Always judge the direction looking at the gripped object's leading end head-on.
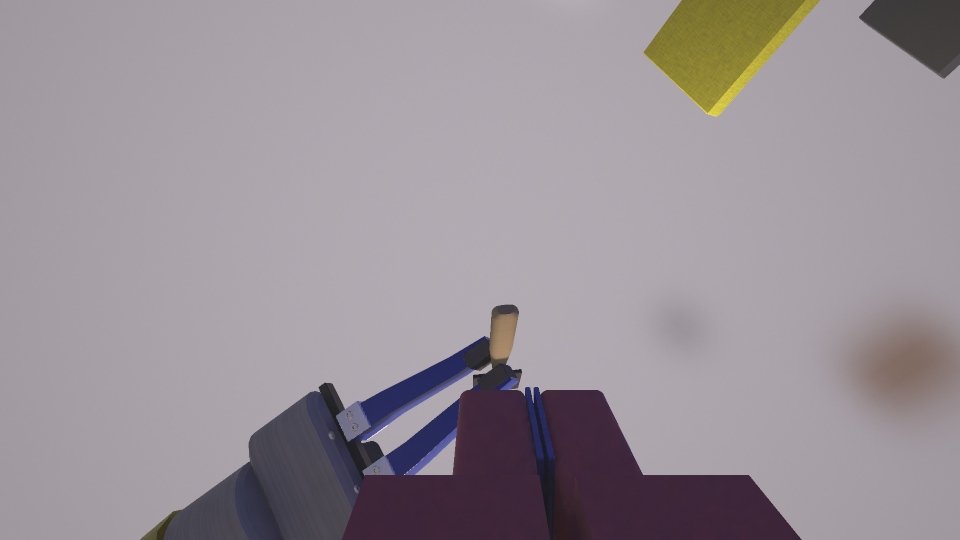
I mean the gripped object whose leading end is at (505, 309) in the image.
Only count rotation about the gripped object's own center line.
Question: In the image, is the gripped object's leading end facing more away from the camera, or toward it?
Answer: Toward
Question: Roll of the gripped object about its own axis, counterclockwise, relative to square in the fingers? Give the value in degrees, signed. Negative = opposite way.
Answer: -23.3
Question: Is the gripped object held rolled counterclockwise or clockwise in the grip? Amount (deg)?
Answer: Clockwise, 23.3°
